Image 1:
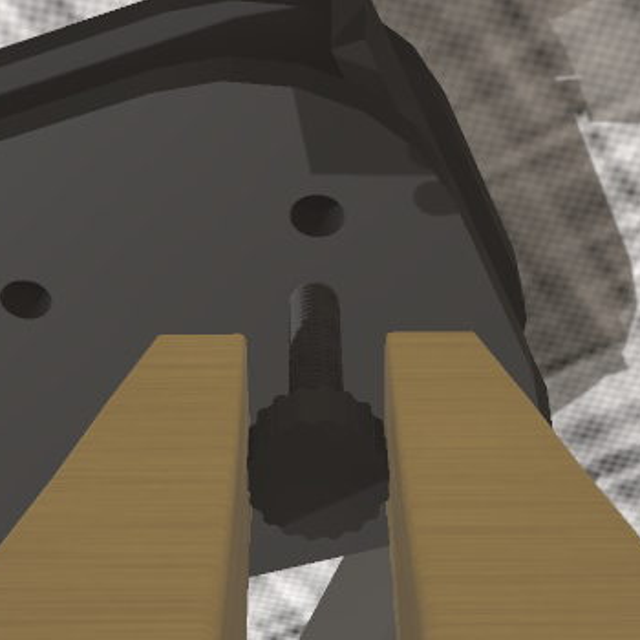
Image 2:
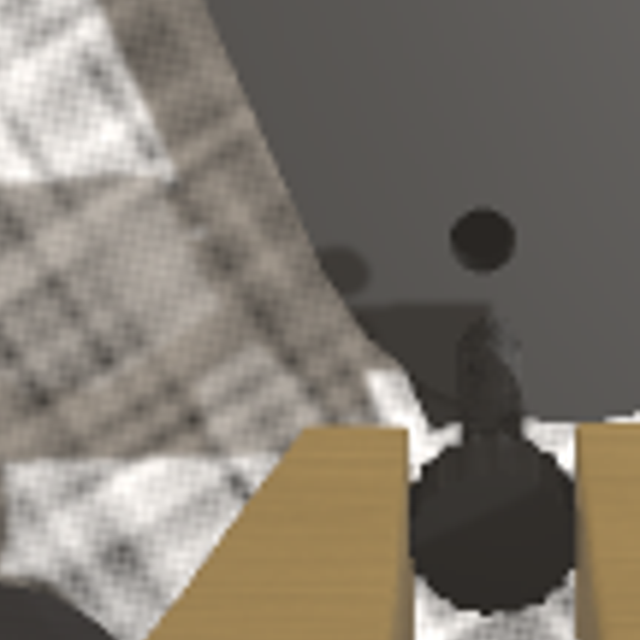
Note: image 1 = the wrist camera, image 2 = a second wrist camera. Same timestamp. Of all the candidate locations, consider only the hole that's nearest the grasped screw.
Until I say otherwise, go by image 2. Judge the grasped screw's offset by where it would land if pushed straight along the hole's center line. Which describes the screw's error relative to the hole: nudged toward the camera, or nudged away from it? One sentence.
It's nudged away from the camera.
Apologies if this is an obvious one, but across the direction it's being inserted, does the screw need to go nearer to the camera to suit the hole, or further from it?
nearer
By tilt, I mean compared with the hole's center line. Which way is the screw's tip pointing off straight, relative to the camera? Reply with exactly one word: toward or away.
toward
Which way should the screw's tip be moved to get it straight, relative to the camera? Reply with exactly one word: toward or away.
away
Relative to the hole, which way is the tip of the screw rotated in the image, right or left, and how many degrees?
Right, 3.2 degrees
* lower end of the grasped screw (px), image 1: [314, 302]
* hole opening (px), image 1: [317, 216]
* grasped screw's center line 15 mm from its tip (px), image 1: [316, 422]
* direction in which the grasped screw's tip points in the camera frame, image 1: [0.03, -0.35, 0.94]
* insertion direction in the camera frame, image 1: [0.05, -0.53, 0.85]
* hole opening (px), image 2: [482, 240]
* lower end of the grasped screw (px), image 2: [490, 342]
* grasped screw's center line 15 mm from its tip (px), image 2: [492, 478]
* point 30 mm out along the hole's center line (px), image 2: [503, 391]
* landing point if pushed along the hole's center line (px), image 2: [482, 279]
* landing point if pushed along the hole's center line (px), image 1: [317, 190]
